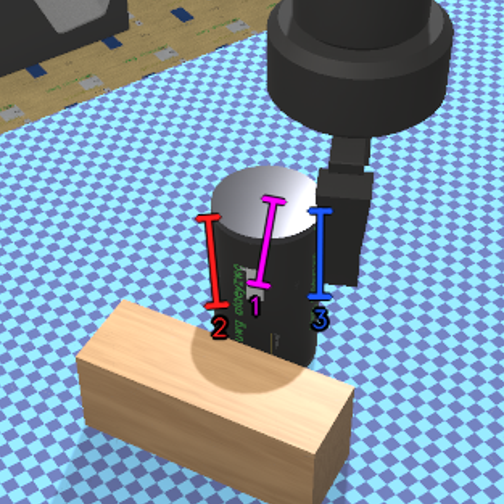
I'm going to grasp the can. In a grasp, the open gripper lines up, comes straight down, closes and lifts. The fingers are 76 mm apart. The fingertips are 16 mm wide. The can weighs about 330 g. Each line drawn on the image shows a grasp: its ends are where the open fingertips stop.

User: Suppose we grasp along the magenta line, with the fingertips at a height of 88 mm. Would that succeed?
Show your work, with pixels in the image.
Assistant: Open fingertips: [258, 284] and [273, 200]
Way in: clear.
The fingers overlap it by 34 mm from their tips.
Width at the pads: 65 mm
Once gripped, the pads press on it head-on.
Weight: about 330 g
Center of mass: [266, 276], 0 mm horizontally from the middle of where it's gripped
The pads can hold that.
Answer: Yes.
